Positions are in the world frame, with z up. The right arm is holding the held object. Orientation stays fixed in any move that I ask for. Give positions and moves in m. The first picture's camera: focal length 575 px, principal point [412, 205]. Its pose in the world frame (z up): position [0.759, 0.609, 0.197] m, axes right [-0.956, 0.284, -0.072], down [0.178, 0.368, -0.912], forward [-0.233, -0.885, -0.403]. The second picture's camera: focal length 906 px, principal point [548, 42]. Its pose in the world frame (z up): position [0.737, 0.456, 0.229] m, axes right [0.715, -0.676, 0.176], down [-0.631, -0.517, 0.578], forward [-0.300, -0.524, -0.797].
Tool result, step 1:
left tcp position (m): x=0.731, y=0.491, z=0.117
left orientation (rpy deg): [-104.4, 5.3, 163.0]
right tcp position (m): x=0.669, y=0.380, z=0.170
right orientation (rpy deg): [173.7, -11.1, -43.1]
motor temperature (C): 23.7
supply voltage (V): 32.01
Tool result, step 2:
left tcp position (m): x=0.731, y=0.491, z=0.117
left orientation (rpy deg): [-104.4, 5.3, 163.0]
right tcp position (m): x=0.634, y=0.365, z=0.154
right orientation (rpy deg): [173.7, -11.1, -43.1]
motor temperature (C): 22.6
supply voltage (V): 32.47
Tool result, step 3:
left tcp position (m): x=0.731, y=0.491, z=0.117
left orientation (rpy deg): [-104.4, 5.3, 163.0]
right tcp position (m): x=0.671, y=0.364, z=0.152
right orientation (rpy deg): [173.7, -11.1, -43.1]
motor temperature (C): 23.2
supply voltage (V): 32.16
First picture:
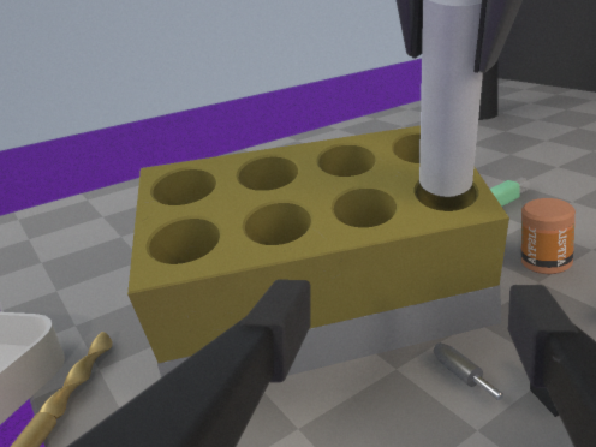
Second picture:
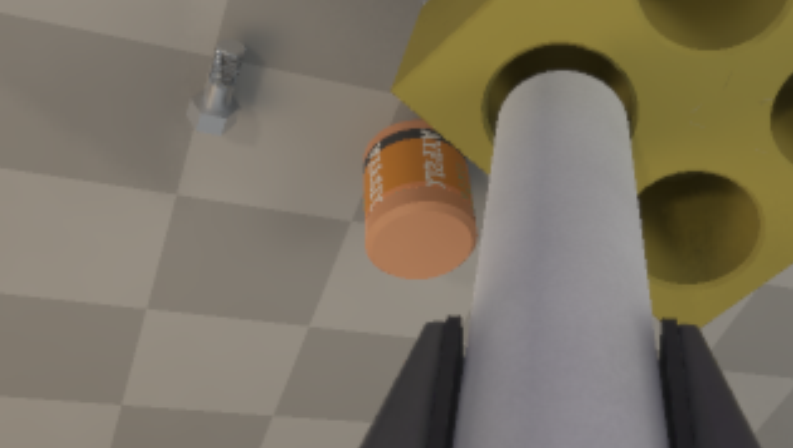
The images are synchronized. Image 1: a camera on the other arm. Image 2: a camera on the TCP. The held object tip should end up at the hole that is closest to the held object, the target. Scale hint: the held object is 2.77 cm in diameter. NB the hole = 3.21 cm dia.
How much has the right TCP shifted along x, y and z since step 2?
x=0.037, y=-0.001, z=-0.002
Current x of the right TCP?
0.671 m
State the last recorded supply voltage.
32.16 V
